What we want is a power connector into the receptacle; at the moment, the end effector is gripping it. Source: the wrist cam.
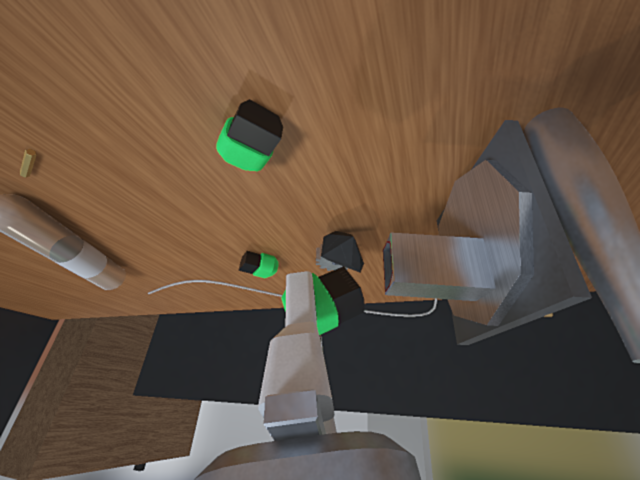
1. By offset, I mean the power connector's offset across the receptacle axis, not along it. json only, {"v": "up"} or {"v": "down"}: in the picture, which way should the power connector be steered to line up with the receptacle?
{"v": "up"}
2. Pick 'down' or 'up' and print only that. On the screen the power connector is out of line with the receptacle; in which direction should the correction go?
up
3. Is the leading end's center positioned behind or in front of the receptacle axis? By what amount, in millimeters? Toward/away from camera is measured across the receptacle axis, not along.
In front, 3.9 mm
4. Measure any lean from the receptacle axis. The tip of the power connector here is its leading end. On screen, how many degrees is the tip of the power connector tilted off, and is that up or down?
26°, up
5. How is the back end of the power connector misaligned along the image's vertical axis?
Tilted down
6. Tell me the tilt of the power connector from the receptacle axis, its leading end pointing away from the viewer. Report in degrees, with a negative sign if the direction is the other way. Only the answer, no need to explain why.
15
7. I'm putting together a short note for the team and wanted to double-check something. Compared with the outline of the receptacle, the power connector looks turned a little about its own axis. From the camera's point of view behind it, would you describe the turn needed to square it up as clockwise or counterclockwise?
Clockwise
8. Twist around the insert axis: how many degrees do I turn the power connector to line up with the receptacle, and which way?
22°, clockwise
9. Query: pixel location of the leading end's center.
(352,286)
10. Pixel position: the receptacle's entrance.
(387,264)
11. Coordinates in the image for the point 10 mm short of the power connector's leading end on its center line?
(333,294)
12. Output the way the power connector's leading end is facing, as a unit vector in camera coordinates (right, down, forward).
[0.90, -0.34, 0.27]
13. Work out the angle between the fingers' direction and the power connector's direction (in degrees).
70 degrees
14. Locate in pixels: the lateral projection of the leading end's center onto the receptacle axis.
(352,261)
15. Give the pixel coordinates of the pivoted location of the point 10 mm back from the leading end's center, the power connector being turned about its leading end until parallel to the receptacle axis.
(331,284)
